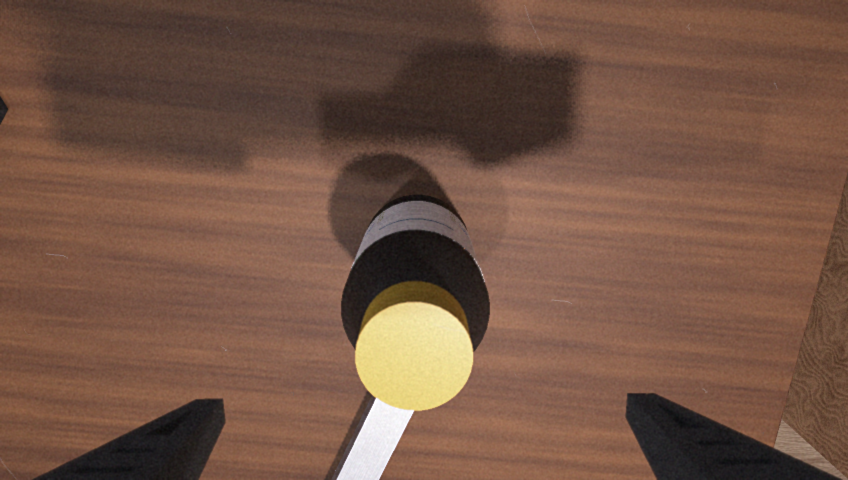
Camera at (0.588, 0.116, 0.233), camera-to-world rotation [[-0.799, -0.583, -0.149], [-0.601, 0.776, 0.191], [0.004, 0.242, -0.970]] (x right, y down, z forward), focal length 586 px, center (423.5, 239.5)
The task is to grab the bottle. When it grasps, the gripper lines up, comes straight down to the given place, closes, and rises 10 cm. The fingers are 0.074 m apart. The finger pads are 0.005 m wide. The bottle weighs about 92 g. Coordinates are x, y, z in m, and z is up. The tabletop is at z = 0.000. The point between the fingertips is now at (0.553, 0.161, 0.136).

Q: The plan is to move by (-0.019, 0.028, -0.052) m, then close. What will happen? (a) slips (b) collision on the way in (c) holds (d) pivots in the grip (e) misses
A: e

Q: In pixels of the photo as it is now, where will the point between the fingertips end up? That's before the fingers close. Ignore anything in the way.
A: (418, 421)

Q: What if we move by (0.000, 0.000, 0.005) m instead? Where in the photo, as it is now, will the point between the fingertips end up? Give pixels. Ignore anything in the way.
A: (425, 421)

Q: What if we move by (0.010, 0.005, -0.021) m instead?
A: (374, 350)

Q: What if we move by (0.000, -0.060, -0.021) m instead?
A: (604, 137)

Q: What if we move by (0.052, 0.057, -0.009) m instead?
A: (54, 448)

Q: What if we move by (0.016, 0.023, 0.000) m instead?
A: (285, 449)

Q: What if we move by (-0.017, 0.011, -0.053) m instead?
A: (447, 370)
